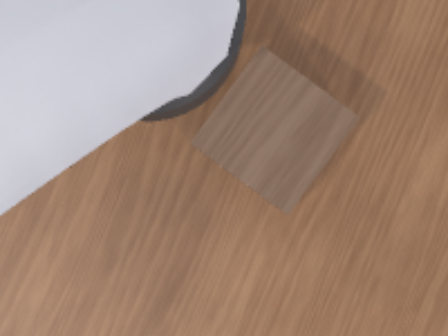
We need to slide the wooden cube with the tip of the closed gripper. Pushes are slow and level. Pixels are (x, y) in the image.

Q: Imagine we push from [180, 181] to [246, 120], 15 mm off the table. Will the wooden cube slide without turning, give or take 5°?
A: No
